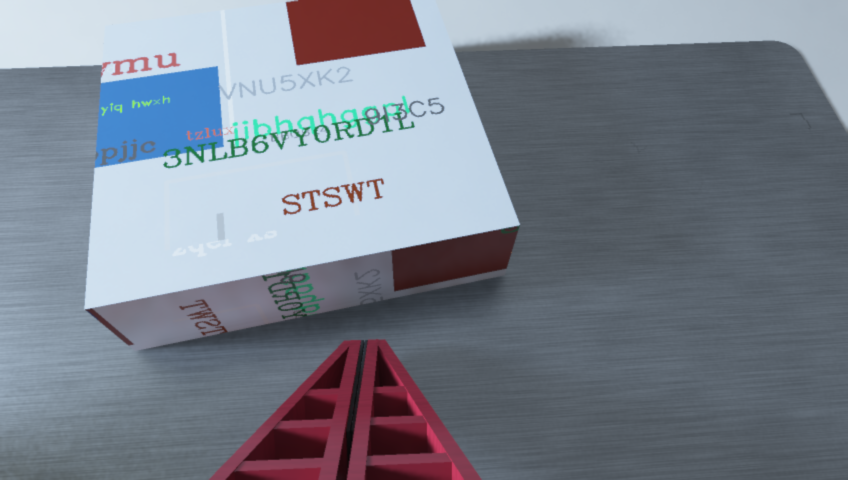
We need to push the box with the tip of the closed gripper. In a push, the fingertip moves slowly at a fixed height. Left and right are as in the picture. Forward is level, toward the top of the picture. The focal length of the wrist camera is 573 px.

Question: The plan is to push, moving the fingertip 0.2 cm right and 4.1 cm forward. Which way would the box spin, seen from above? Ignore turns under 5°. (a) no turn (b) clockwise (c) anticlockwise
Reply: c

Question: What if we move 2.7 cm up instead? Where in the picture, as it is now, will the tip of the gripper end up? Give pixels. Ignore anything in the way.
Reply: (356, 321)

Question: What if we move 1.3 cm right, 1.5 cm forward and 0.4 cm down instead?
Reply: (416, 312)
